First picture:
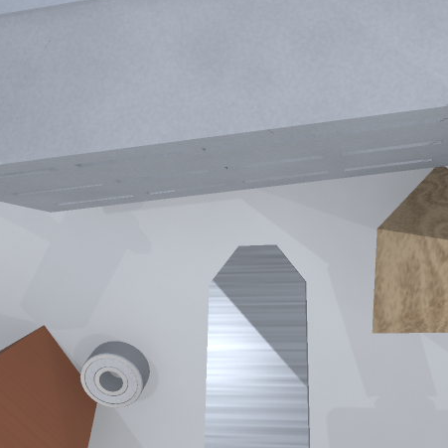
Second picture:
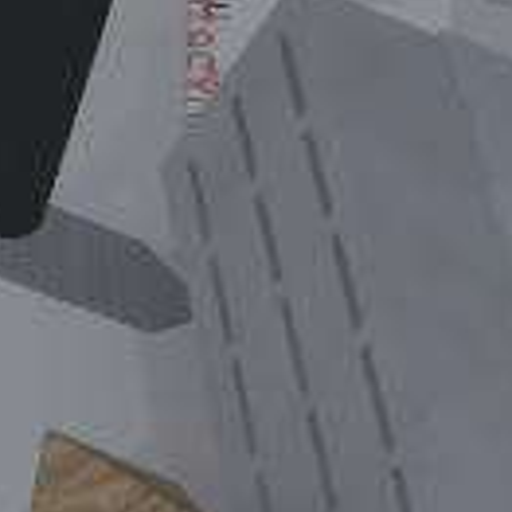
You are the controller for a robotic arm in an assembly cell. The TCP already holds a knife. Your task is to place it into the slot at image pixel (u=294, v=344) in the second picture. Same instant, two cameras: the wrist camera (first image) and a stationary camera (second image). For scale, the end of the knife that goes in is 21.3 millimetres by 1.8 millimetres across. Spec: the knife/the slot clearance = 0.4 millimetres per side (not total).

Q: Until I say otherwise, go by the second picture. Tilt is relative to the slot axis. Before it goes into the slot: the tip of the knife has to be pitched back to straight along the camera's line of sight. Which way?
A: Away from the lens
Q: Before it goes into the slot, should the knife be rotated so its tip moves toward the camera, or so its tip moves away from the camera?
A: It should be rotated so its tip moves away from the camera.
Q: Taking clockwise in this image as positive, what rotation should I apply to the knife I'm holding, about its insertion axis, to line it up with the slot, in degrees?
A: +2°
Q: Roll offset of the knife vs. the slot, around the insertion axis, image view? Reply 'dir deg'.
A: ccw 2
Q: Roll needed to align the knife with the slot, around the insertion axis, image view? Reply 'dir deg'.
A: cw 2
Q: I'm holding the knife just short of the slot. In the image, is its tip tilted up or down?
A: Down
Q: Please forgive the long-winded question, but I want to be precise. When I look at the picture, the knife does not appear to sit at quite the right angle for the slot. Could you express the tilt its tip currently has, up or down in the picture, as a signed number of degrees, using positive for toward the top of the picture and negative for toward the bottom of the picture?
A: -3°
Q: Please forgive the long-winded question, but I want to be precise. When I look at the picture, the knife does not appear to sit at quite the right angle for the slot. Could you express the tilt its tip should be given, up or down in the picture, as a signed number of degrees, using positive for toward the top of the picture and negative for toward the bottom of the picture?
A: +3°
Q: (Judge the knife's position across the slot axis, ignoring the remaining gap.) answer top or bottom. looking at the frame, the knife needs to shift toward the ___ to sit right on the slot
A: bottom
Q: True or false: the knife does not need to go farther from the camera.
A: True
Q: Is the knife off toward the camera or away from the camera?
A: away from the camera
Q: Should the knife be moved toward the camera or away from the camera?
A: toward the camera
